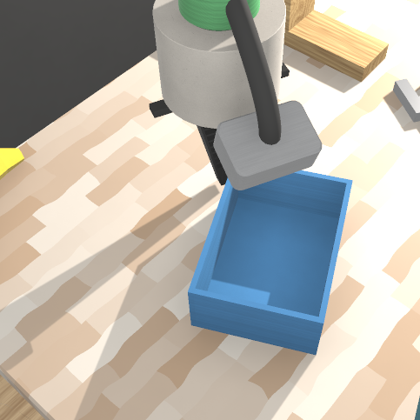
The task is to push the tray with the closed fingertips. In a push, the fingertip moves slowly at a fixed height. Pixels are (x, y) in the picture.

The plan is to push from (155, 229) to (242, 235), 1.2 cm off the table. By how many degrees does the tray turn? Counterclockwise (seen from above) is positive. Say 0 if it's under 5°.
-14
